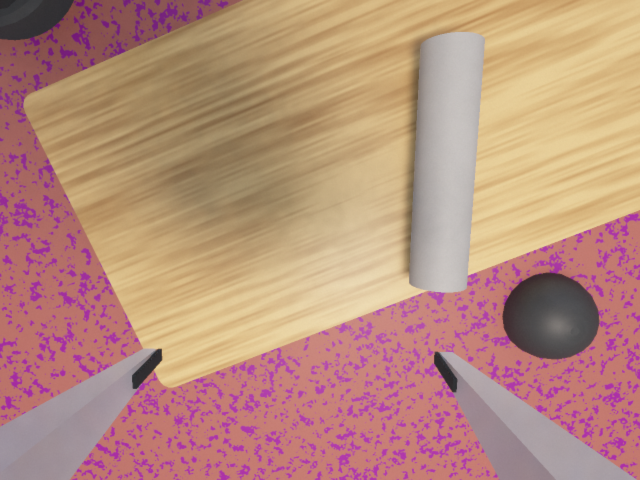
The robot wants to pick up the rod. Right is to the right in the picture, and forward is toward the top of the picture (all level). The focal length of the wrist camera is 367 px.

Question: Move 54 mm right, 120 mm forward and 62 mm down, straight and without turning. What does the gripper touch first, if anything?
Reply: Nothing

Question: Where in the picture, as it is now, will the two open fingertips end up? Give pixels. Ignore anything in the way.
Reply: (320, 47) and (521, 50)

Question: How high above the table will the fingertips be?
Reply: 57 mm
